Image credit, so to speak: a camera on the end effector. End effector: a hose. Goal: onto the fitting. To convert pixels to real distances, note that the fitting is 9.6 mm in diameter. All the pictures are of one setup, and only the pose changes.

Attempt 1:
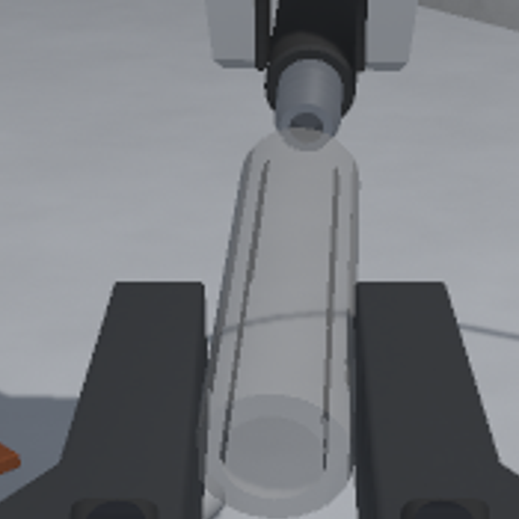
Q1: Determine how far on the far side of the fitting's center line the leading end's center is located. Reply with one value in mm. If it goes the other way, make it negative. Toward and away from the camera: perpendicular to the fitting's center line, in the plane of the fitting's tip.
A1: -2.5
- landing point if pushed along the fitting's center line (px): [306, 111]

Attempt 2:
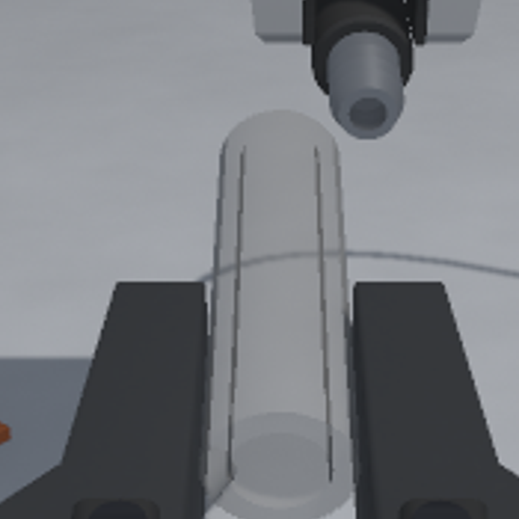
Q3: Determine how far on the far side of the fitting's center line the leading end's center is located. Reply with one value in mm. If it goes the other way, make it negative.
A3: 4.1
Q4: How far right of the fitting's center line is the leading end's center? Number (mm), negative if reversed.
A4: -11.3
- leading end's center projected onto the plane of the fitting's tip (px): [279, 147]

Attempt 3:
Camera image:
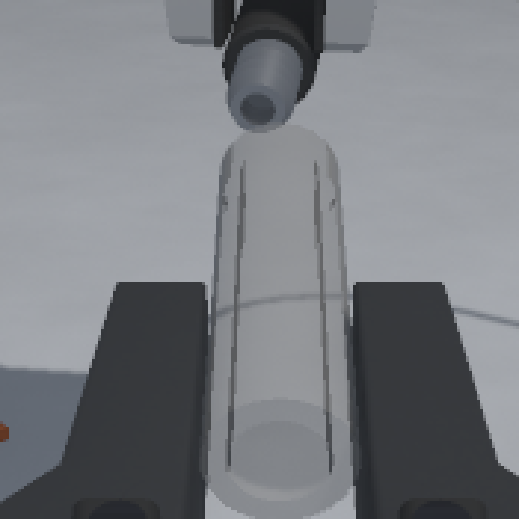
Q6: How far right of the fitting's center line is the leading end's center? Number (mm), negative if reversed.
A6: 4.9
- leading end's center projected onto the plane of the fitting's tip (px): [293, 114]

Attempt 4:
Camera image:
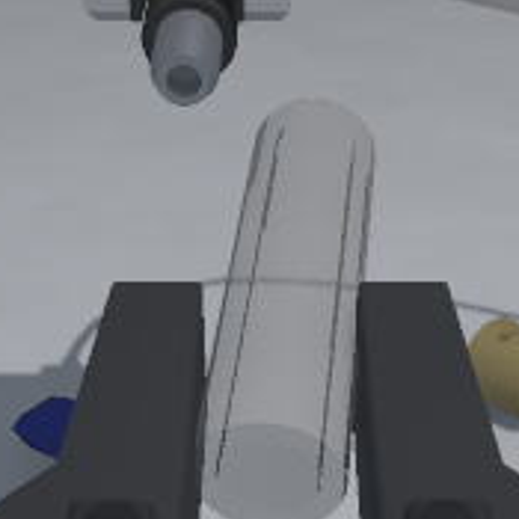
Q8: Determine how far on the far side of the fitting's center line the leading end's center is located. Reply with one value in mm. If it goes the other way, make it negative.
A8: 0.3
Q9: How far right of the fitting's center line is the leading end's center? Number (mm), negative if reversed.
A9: 17.3
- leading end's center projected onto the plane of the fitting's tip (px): [312, 89]

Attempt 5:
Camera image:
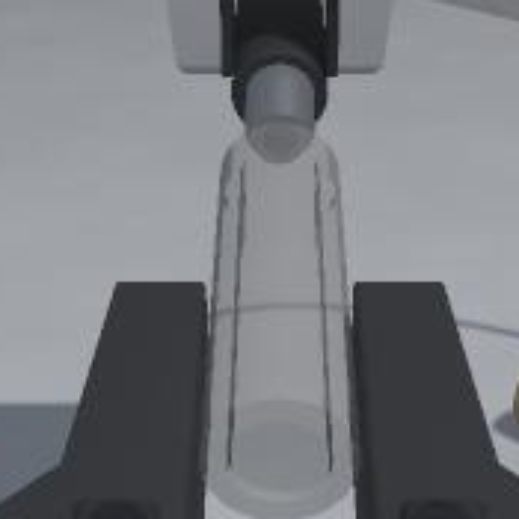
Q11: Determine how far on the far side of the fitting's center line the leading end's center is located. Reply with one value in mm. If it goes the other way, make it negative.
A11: 0.0
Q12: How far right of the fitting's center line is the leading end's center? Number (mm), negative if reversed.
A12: 0.0
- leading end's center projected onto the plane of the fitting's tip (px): [279, 139]
